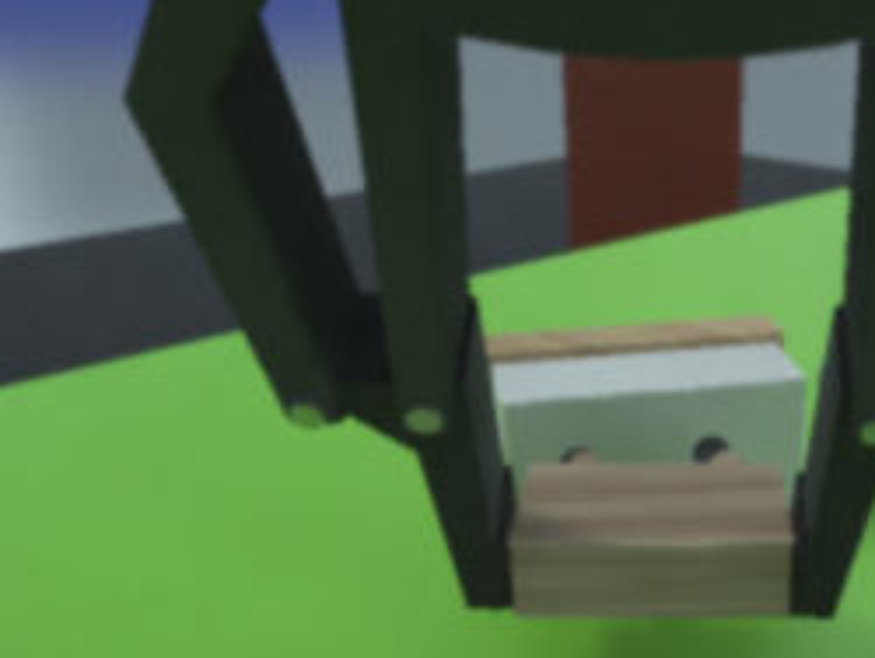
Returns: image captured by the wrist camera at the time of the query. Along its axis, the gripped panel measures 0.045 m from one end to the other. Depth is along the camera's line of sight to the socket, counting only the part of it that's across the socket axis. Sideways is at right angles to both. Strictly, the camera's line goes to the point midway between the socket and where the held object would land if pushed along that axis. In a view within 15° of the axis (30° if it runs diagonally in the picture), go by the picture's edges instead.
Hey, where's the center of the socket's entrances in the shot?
(645, 459)

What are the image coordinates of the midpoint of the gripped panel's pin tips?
(656, 466)

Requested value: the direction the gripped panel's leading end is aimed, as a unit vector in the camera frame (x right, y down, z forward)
[0.01, -0.47, 0.88]

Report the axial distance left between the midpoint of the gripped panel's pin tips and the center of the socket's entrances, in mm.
11.1

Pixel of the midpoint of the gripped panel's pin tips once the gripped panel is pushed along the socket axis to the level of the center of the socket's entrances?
(645, 444)

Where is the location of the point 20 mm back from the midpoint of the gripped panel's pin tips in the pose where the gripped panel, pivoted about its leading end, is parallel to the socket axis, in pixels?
(680, 510)

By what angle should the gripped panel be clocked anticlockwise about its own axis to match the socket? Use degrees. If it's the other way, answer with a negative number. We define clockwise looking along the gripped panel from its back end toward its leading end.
0

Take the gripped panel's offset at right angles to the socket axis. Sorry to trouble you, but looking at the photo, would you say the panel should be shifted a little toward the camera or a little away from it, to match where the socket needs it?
away

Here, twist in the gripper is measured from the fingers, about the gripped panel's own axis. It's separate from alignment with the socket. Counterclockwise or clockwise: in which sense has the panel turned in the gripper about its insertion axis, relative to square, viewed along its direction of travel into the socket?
Counterclockwise

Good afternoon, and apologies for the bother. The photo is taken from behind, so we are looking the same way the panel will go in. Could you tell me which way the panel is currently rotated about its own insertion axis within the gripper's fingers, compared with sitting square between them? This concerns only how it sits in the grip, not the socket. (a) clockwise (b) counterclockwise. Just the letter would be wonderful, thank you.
b

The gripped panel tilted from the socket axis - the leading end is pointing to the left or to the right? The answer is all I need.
Right

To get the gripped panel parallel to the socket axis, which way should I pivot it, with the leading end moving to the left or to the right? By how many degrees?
12° left
